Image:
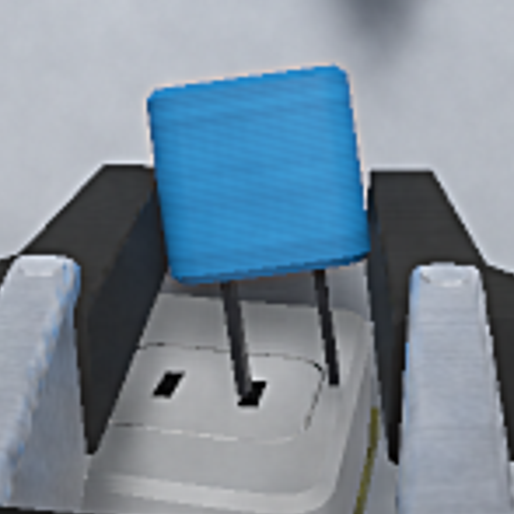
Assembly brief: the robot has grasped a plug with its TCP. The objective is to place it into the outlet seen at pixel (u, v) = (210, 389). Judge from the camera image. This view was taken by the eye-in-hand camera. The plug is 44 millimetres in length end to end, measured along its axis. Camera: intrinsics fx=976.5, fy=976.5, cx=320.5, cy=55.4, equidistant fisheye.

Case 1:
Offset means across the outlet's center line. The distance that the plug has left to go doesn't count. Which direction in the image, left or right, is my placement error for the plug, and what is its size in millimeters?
Right, 11 mm
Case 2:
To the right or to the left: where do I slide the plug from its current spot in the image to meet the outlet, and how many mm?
To the left, 11 mm
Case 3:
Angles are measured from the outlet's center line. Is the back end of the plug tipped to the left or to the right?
left
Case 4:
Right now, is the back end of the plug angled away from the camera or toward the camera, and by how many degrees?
Away from the camera, 16 degrees
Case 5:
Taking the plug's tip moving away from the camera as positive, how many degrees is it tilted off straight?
-16°
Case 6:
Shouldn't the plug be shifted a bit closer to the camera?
No
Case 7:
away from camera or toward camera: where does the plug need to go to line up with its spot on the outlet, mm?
away from camera, 5 mm
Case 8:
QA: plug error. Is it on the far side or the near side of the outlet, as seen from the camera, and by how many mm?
Near side, 5 mm
